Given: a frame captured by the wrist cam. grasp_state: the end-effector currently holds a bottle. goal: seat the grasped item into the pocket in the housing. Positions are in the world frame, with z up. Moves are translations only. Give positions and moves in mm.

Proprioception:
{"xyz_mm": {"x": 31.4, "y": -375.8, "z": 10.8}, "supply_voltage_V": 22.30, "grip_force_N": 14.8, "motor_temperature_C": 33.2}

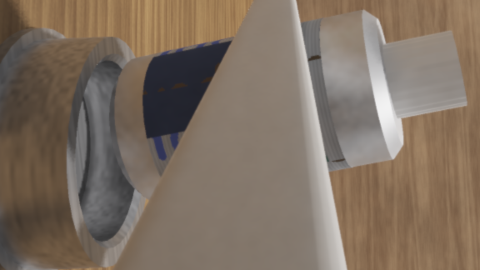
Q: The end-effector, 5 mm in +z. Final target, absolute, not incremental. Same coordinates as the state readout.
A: {"x": 31.4, "y": -375.8, "z": 15.8}
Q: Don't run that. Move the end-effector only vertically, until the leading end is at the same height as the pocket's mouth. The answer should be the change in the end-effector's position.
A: {"x": 0.0, "y": 0.0, "z": -4.4}
